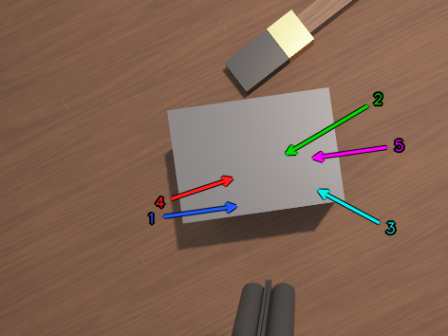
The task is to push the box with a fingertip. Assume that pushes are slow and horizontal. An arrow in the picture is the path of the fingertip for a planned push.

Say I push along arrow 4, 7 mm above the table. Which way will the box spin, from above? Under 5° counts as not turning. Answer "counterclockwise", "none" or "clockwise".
none

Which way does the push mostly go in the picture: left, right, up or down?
right

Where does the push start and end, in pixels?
From [172, 198] to [231, 179]
